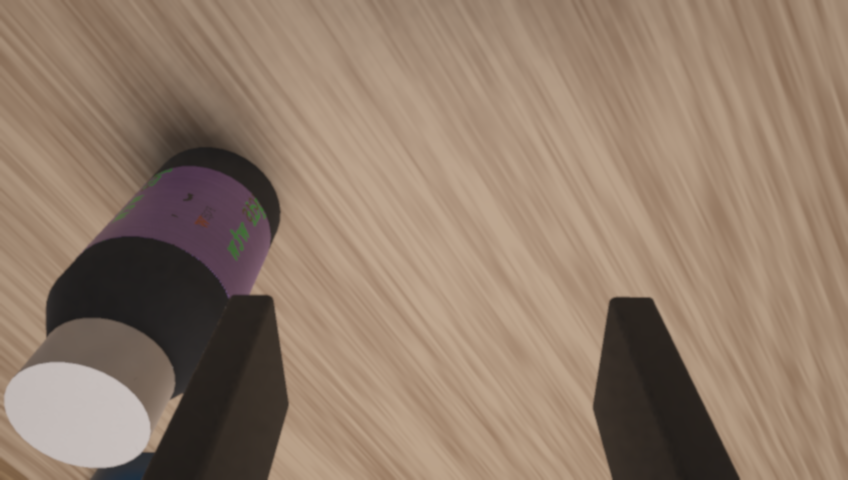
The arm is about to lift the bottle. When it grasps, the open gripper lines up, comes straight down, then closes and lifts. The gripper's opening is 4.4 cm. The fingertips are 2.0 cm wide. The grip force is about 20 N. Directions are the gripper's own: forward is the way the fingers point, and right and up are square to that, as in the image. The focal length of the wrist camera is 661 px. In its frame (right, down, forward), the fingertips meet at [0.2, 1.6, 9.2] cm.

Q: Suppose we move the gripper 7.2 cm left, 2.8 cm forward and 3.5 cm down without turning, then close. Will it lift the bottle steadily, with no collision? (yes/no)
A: yes

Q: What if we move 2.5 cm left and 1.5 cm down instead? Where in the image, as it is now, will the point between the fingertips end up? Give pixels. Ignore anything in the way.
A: [271, 428]

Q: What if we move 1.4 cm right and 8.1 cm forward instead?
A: [496, 141]

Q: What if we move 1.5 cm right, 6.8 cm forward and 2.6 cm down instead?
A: [502, 258]

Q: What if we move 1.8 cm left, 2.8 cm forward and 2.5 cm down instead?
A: [347, 359]

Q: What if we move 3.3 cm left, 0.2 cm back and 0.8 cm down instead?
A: [212, 404]

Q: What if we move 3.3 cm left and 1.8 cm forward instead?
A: [238, 280]
